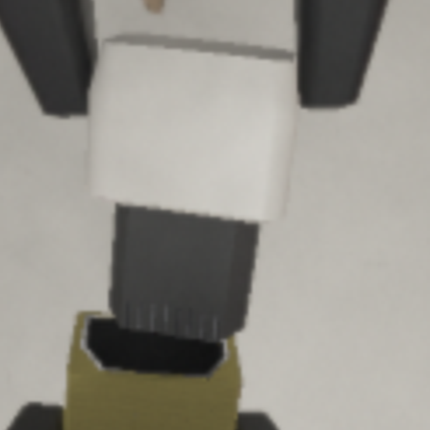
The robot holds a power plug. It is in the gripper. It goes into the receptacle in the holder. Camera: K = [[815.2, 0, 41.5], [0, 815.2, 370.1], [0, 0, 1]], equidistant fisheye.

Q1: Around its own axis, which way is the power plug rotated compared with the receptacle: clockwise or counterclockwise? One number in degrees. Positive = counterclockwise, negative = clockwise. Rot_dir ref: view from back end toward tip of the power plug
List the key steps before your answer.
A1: Across its tip, its midline runs from (110, 304) to (245, 326)
Matched to the receptacle, that would run from (108, 309) to (245, 321)
So it's rolled about 10° clockwise
Answer: -10
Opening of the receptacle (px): (155, 345)
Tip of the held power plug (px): (177, 315)
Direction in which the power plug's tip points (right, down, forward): [-0.03, 0.88, 0.48]
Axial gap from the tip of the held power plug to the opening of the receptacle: 4.9 mm
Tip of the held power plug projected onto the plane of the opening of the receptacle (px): (173, 347)
